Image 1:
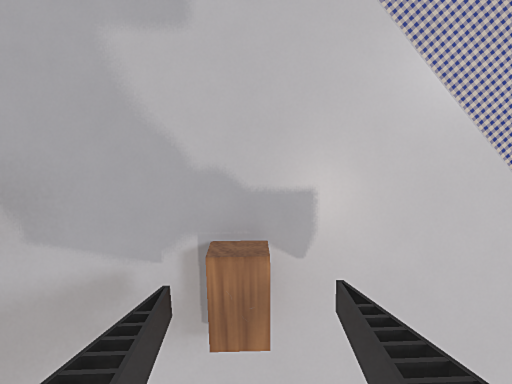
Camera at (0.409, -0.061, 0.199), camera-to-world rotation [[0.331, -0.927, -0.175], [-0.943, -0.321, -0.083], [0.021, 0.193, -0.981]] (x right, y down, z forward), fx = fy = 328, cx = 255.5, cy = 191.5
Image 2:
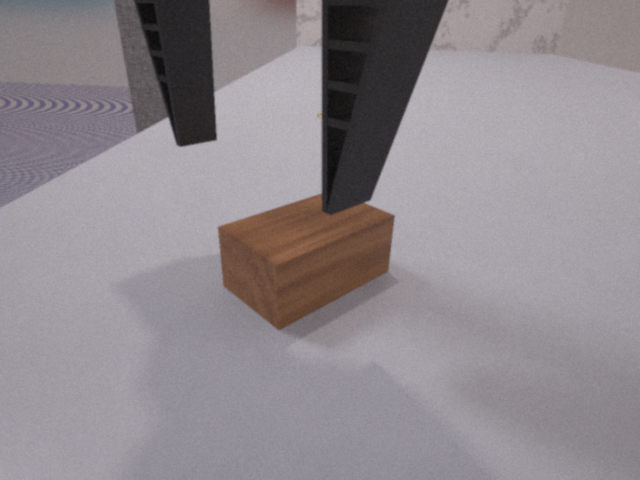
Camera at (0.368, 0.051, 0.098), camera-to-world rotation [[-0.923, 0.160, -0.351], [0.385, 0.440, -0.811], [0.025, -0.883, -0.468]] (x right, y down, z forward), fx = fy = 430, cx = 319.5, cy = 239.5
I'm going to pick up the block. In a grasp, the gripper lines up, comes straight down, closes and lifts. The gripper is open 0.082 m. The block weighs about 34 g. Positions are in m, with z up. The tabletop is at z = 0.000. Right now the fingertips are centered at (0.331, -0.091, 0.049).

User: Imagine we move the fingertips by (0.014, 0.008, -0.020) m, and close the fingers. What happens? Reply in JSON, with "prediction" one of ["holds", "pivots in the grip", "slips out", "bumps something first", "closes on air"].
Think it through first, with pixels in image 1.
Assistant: Open fingertips: (173, 255) and (322, 251)
Their height above the table: 0.029 m
Way in: clear.
Between the pads: nothing. They close 0.002 m short of it.
Answer: {"prediction": "closes on air"}
